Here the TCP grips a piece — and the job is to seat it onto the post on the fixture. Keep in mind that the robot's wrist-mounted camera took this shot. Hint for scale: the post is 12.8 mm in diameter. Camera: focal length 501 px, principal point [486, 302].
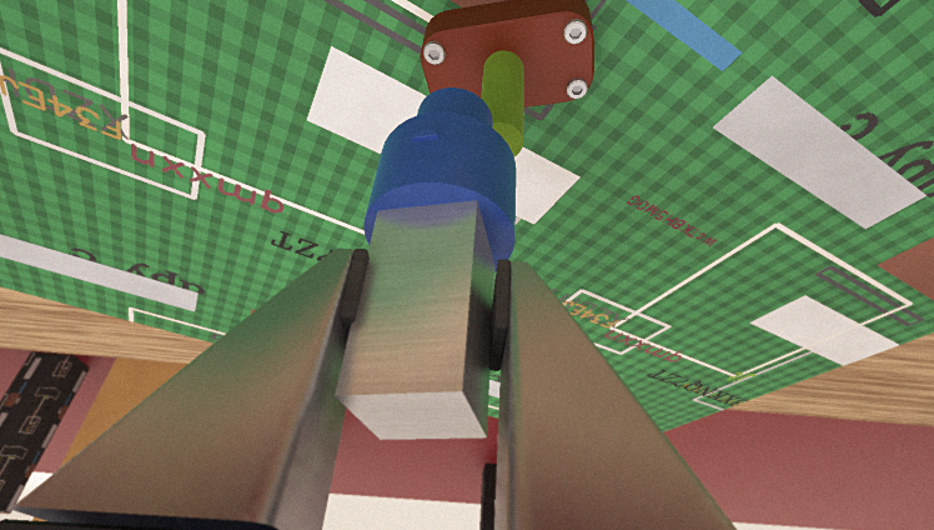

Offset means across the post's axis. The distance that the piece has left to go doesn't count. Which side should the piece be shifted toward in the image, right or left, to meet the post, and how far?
Right, 12.1 mm
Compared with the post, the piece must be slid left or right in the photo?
Right
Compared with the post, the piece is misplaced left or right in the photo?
Left
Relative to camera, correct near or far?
Far
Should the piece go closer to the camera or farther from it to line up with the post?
Farther
